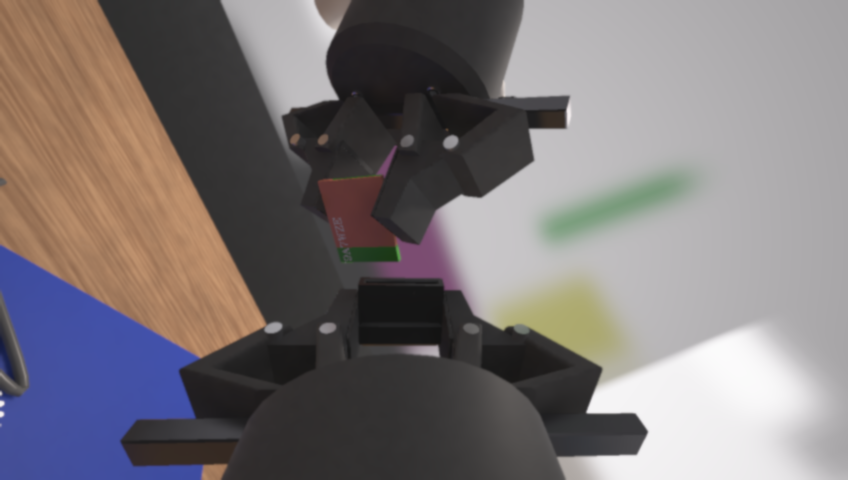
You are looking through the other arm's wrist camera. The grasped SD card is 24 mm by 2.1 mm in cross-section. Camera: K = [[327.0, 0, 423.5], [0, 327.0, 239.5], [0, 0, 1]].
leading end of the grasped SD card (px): [370, 261]
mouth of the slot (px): [401, 281]
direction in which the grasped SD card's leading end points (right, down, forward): [0.15, 0.90, 0.41]
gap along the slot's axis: 3.0 mm
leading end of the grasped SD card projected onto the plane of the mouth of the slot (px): [370, 268]
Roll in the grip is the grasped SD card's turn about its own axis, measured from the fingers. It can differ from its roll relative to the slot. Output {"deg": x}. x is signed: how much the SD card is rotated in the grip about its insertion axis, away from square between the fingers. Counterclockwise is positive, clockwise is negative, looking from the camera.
{"deg": 14}
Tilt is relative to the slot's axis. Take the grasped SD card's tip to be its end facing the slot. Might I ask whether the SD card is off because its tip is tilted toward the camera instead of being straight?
No
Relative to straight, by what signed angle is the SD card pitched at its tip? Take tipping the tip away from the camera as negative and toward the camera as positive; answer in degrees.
-8°
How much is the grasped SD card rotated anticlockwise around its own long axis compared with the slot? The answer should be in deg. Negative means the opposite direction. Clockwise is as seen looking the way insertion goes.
-19
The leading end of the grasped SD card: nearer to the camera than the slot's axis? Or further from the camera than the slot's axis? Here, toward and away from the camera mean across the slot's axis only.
further
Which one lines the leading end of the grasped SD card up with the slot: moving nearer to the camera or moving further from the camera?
nearer
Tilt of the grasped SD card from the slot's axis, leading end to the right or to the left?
right
